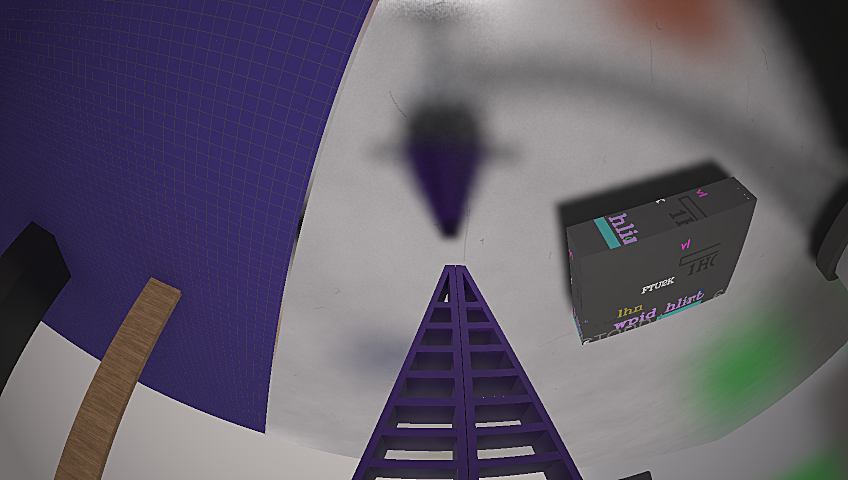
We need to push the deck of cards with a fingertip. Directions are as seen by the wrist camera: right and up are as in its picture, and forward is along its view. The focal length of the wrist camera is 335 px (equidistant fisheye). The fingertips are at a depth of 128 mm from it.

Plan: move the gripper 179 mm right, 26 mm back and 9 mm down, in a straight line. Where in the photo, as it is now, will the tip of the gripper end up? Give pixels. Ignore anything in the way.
(785, 283)

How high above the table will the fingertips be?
38 mm

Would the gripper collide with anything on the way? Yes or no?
No
